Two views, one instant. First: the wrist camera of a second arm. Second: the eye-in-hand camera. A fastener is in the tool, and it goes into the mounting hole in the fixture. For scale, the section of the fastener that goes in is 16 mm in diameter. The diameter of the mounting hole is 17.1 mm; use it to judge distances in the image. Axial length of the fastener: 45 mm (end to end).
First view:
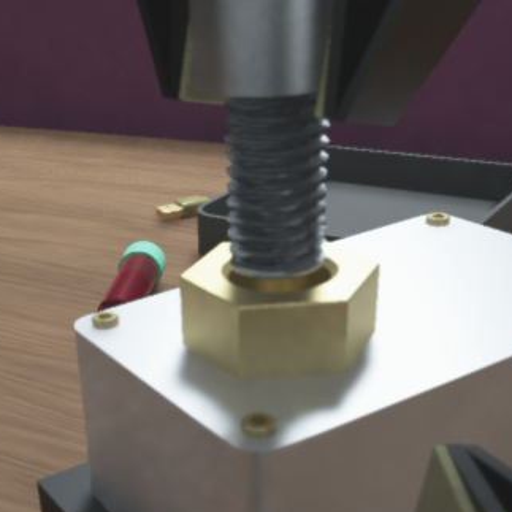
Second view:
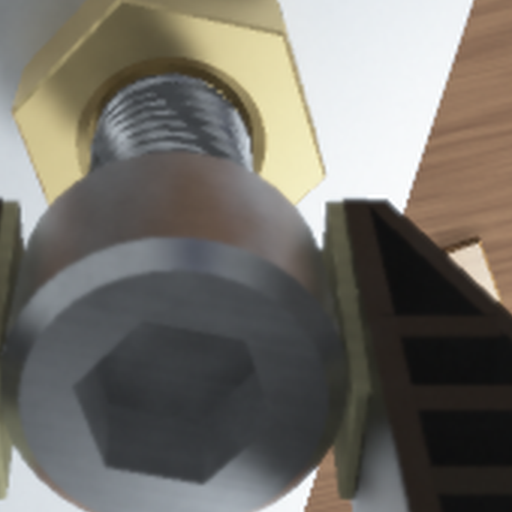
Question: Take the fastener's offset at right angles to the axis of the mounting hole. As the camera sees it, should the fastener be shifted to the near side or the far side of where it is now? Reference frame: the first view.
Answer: the far side
